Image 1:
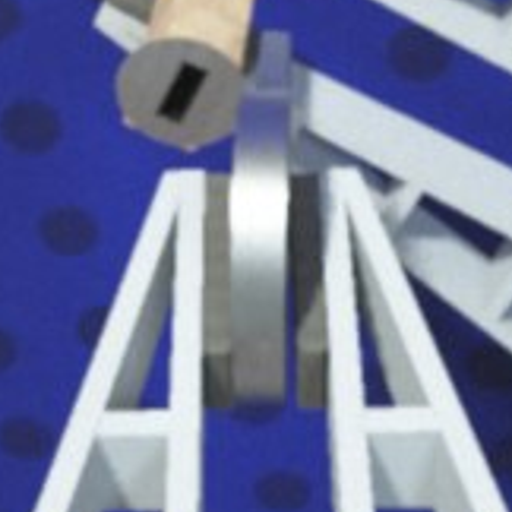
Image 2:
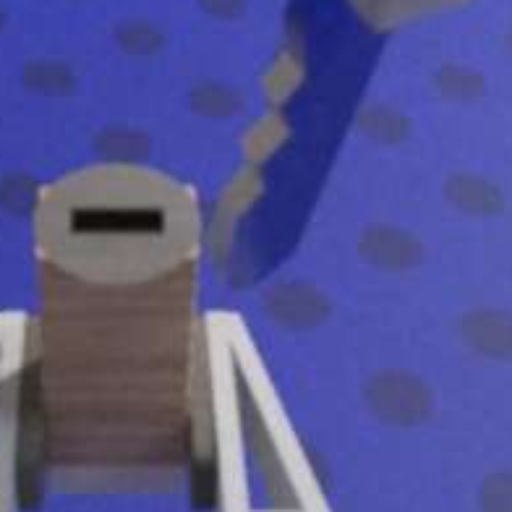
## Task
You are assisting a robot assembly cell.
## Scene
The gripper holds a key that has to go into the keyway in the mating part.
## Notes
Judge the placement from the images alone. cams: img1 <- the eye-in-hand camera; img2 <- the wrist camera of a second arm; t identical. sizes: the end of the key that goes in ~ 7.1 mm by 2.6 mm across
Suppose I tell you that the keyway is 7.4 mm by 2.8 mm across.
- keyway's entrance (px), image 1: [182, 92]
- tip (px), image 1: [276, 55]
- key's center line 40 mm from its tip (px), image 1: [262, 263]
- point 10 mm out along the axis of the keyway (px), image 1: [167, 155]
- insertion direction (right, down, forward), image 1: [0.11, -0.51, 0.85]
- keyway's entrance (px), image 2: [117, 221]
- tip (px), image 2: [234, 277]
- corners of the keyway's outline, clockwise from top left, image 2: [70, 208], [163, 208], [164, 234], [69, 234]
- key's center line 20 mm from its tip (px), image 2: [320, 65]
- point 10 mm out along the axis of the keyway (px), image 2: [117, 124]
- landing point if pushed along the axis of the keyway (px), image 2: [234, 281]
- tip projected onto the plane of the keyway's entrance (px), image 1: [277, 52]
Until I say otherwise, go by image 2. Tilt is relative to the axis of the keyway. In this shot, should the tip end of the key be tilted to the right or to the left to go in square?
It should be tilted to the right.
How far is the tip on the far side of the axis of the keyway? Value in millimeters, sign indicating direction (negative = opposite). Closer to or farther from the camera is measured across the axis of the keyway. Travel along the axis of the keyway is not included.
-5.7
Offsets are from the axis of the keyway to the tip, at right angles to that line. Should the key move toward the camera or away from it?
away
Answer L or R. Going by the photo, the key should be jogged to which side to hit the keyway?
L
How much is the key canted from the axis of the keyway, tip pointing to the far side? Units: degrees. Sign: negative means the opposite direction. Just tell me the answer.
-3
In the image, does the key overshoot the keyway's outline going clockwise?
No.
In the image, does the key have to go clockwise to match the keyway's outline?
Yes.
